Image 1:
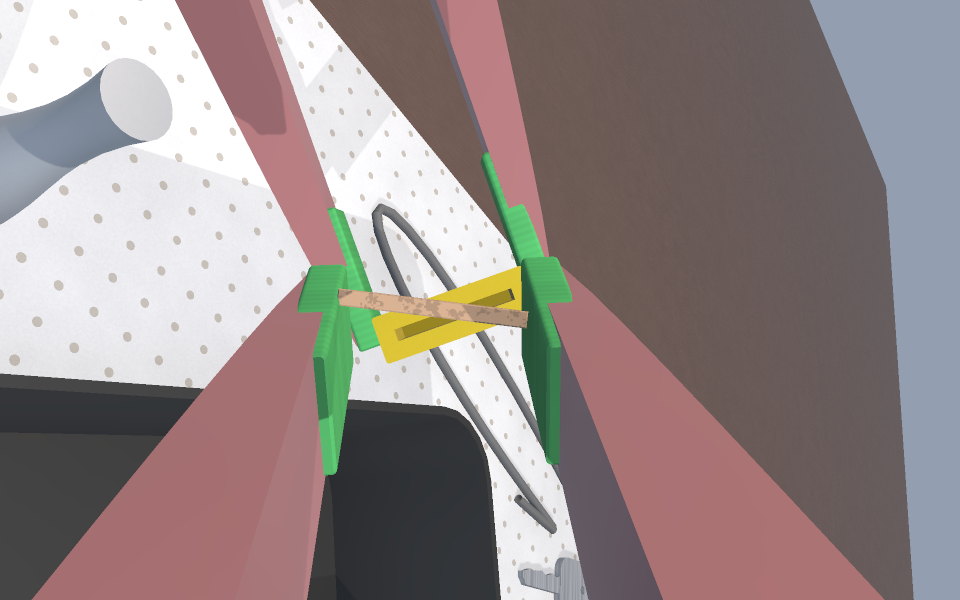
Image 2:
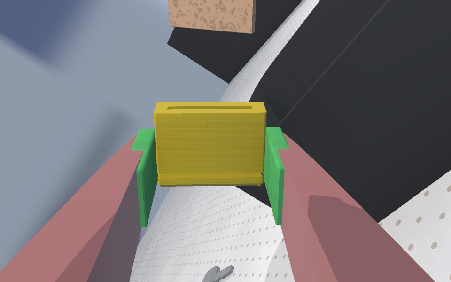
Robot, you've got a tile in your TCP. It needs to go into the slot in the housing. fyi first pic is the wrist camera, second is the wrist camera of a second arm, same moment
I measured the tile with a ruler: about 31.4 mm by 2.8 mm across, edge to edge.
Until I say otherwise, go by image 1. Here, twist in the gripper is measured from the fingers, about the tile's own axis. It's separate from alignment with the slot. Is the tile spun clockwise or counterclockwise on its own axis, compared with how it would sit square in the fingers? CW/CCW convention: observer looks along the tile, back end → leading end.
Clockwise

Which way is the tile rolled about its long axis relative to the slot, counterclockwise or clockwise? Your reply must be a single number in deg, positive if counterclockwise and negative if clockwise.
-27

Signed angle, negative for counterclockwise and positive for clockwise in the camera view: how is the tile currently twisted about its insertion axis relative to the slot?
27°

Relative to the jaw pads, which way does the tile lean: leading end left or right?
Right

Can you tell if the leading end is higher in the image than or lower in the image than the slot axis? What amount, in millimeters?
Higher, 2.1 mm

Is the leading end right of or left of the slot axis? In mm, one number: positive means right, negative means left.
-1.2

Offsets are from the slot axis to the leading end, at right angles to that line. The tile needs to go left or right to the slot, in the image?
Right
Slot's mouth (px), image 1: [454, 314]
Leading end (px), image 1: [446, 307]
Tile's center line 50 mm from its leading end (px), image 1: [435, 308]
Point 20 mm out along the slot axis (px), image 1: [452, 316]
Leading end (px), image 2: [210, 29]
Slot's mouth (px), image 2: [210, 107]
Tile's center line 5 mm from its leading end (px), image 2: [210, 14]
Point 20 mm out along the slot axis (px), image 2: [209, 54]
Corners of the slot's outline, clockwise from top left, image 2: [168, 106], [252, 105], [252, 108], [167, 109]
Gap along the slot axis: 29.1 mm
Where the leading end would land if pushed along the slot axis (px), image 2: [211, 109]
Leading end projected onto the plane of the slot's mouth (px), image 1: [449, 306]

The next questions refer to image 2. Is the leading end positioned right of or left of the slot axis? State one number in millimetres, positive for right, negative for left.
0.5

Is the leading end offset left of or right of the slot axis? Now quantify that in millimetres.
Right, 0.5 mm
